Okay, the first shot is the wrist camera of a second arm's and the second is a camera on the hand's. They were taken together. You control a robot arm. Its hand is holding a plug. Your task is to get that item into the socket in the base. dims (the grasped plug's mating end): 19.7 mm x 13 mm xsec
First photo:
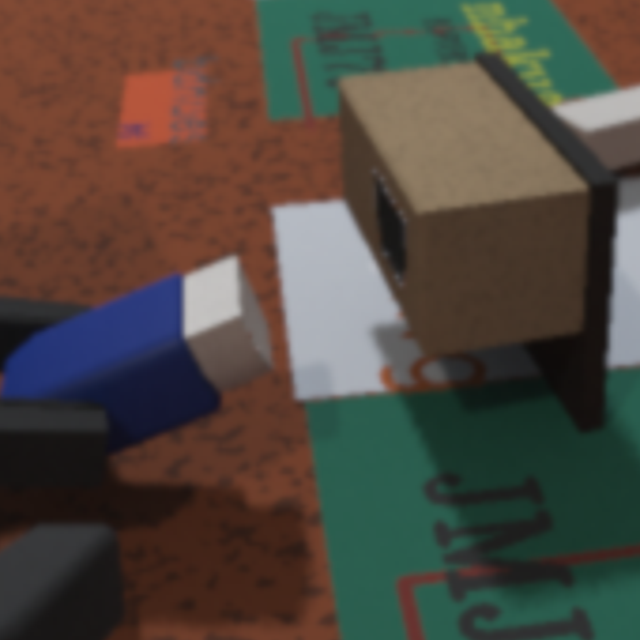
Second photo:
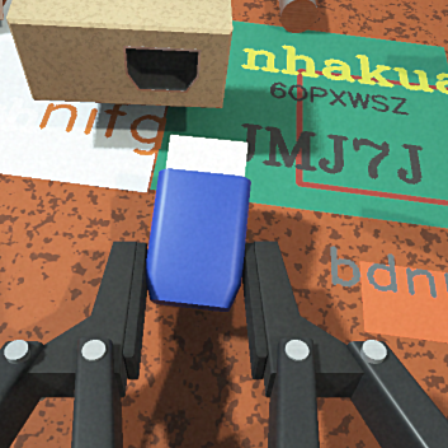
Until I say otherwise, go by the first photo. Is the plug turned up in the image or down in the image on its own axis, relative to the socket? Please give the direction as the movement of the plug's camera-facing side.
Up

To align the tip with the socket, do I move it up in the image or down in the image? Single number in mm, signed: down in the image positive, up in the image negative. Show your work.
Tip at [254, 316], socket at [390, 232]
Gap along the axis ≈ 25.8 mm
Pushed straight in, it lands at [412, 291]
Its miss has a component of 61.2 px down in the image
Scale that way ≈ 6.06 px/mm
Offset = 61.2 / 6.06 = 10.1 mm
Answer: -10.1

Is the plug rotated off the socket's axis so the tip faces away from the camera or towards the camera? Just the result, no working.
Towards

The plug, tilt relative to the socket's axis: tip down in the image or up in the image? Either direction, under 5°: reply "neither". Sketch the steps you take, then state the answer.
Tip at [254, 316]
30 mm back along its center line: [87, 387]
If it were straight, that would be at [67, 347]
The difference has a component of 44.6 px down in the image
At about 6.34 px/mm, that's 44.6 / 6.34 = 7.0 mm
Its rear end leans asin(7.0 / 30) = 13° that way, so its tip points up in the image
Answer: Up

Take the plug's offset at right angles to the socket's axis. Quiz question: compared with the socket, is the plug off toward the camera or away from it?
Toward it

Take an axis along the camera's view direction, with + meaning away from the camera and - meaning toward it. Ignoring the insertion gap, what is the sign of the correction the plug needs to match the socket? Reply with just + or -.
+
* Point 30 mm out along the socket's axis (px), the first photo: [214, 259]
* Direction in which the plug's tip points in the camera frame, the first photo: [0.93, -0.38, 0.03]
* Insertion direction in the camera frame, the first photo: [0.94, -0.16, 0.30]
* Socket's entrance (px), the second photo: [162, 70]
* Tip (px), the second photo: [208, 149]
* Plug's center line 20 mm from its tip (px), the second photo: [200, 220]
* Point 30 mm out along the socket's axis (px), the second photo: [158, 148]
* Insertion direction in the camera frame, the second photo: [0.00, -0.87, 0.49]
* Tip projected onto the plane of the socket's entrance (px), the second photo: [207, 84]

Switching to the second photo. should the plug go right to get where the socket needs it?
no
